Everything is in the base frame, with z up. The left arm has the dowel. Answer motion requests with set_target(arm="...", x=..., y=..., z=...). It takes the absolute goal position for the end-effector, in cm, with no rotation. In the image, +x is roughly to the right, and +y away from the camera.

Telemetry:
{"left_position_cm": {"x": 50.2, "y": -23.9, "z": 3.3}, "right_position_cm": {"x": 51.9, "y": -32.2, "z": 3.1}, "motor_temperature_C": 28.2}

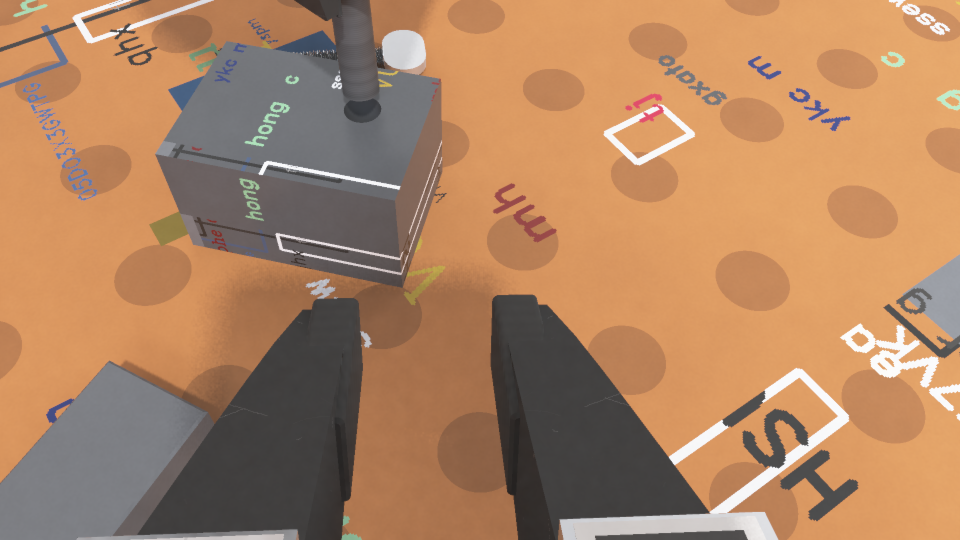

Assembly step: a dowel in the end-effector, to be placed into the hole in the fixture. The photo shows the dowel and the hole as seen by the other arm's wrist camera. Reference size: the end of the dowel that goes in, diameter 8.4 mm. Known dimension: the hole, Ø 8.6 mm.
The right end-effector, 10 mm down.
set_target(arm="right", x=51.9, y=-32.2, z=2.1)

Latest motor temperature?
28.2 C

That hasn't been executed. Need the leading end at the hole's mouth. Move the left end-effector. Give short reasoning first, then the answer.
Now at {"x": 50.2, "y": -23.9, "z": 3.3}
Move by {"x": 0.0, "y": -0.1, "z": -0.4}
x: 50.2 + 0.0 = 50.2
y: -23.9 - 0.1 = -24.0
z: 3.3 - 0.4 = 2.9
So: set_target(arm="left", x=50.2, y=-24.0, z=2.9)
